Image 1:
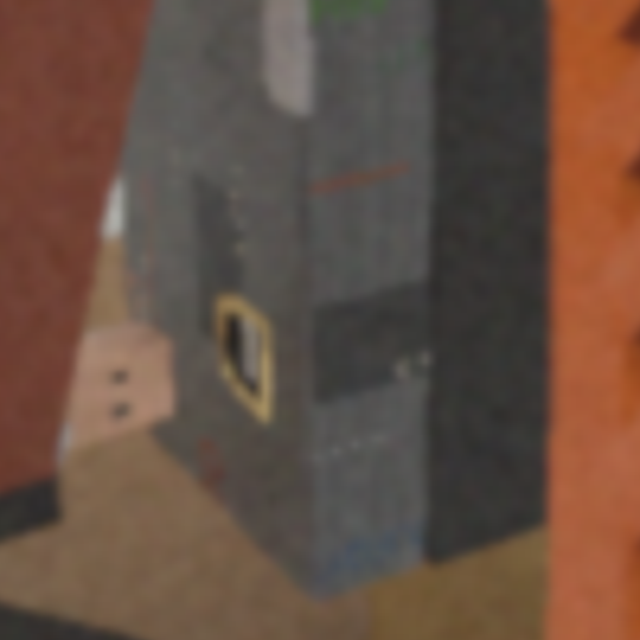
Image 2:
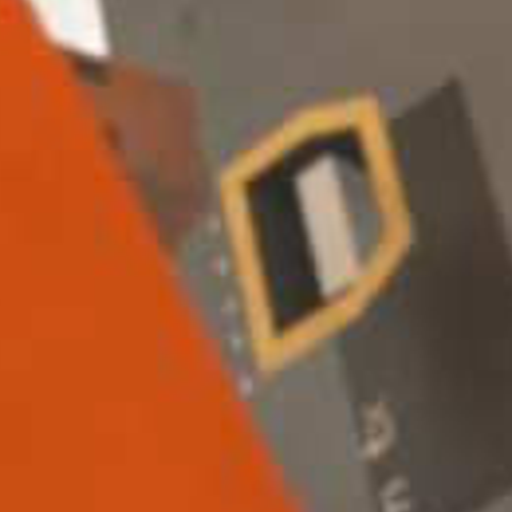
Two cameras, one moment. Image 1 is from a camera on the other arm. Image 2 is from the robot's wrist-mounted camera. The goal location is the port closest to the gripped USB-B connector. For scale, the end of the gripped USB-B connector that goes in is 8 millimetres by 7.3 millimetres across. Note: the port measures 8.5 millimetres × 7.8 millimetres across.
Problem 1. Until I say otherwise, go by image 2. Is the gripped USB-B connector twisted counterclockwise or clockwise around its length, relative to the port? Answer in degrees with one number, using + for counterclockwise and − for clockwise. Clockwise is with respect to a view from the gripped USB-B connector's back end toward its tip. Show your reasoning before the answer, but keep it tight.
Across its tip, its midline runs from (145, 108) to (173, 262)
Matched to the port, that would run from (145, 108) to (173, 262)
So it's rolled about 0°
Answer: 0
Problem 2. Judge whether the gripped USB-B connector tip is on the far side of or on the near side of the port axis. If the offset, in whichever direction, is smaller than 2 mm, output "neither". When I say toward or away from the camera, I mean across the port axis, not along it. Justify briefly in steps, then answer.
Image 2: tip at (159, 183), port at (314, 220)
Image 1: tip at (153, 361), port at (243, 351)
Let g be the gap along the axis, d the offset away from image 2's camera, and s the offset downward in image 2
s ≈ 1.1 mm
In image 2 it looks 6.6 mm out along the axis: 0.76 g + 0.65 d = 6.6
In image 1 it looks -1.3 mm across the axis (down is positive): 0.97 d - 0.26 s = -1.3
Solving: g = 9.6 mm, d = -1.0 mm
Answer: neither
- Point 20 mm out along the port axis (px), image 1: (52, 401)
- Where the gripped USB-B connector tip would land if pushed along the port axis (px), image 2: (321, 249)
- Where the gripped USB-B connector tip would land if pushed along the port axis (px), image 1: (242, 338)
